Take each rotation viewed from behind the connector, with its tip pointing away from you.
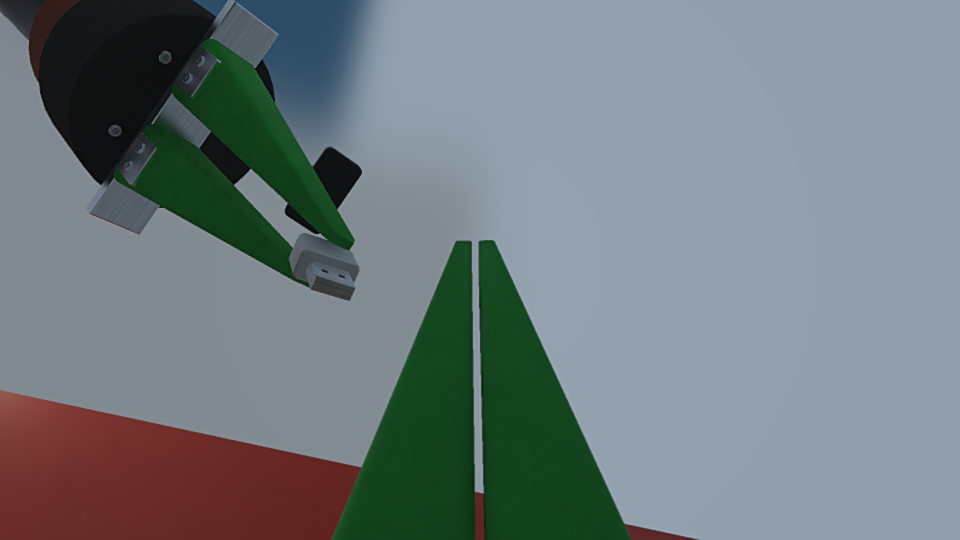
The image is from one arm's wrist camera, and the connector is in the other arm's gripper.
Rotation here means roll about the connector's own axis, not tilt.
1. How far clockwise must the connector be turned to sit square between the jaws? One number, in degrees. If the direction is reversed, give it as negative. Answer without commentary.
-14
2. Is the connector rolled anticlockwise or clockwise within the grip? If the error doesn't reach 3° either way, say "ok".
Clockwise
